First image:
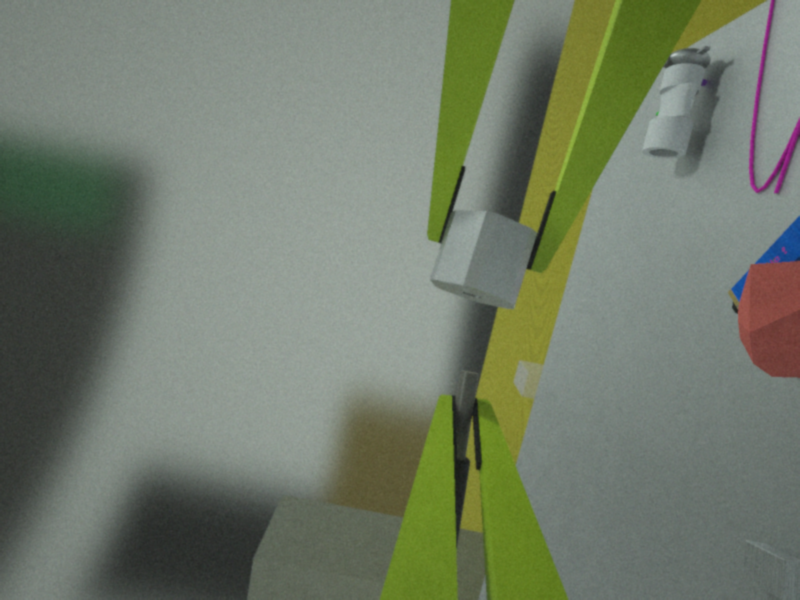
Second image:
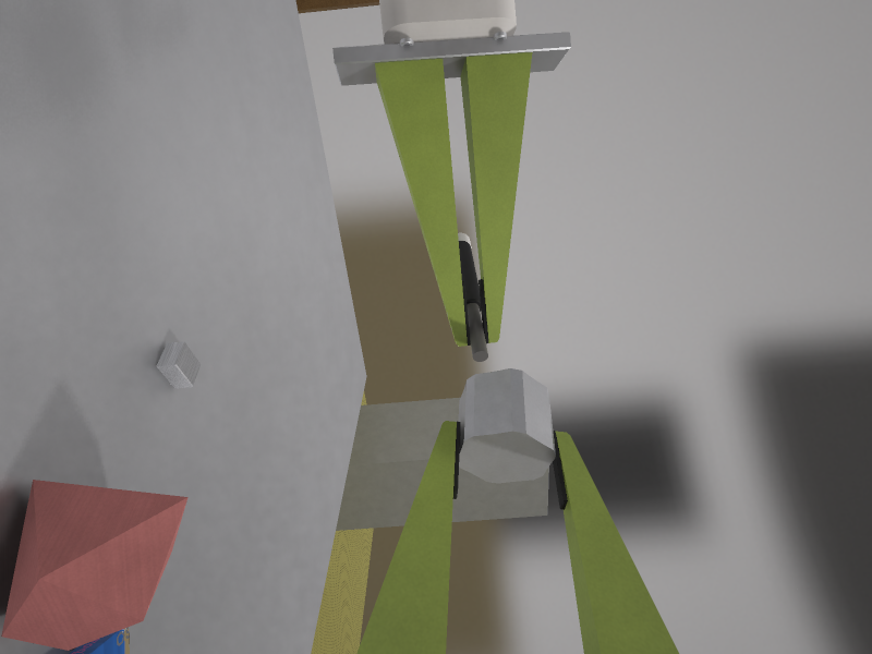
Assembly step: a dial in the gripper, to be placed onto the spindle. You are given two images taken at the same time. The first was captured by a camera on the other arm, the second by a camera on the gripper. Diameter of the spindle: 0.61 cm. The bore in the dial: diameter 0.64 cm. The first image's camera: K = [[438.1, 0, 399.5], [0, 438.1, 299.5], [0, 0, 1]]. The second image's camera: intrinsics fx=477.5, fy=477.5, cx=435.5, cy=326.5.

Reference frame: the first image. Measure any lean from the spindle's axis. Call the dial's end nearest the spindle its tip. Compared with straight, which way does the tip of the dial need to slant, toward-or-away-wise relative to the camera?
Away from the camera
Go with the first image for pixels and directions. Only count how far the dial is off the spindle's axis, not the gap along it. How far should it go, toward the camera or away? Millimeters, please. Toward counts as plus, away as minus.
-7.1 mm
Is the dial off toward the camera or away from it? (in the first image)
toward
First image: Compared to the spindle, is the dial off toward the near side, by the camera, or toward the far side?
Toward the near side, 7.1 mm.
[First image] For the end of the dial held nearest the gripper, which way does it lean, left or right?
right
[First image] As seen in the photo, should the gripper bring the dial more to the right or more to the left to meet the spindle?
It should bring it more to the right.
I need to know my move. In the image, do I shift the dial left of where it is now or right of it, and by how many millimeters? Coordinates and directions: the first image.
Right of it, 3.2 mm
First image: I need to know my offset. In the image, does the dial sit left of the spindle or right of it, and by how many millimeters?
Left of it, 3.2 mm
